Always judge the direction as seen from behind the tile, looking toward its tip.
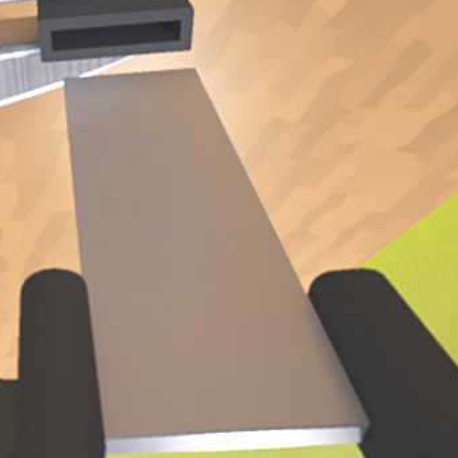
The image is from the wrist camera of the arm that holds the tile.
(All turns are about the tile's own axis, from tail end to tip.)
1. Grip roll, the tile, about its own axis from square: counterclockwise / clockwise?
counterclockwise
